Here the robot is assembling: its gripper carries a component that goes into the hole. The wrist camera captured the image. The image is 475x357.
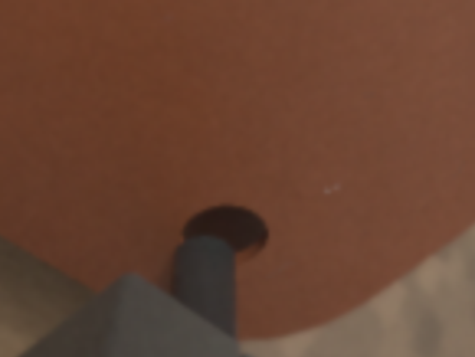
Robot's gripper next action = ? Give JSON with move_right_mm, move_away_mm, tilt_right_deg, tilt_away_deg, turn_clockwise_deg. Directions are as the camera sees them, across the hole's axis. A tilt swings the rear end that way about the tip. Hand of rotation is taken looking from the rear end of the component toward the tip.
{"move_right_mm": 1.9, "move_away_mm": -1.7, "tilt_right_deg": 3, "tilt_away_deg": 5, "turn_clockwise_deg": 0}
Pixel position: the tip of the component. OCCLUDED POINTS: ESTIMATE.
(203, 255)
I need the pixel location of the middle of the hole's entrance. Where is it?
(224, 237)
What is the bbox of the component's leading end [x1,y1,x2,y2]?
[179, 237, 228, 273]
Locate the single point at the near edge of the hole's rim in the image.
(221, 205)
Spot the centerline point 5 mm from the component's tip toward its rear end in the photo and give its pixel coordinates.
(203, 294)
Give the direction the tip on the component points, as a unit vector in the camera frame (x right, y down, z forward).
[0.02, -0.46, 0.89]
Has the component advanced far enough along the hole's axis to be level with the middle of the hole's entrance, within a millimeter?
Yes
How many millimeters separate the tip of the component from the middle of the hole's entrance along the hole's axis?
0 mm
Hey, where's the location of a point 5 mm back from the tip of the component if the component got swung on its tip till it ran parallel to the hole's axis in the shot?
(207, 298)
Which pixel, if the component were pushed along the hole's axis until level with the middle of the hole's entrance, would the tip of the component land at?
(203, 252)
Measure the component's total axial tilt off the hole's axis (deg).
6°
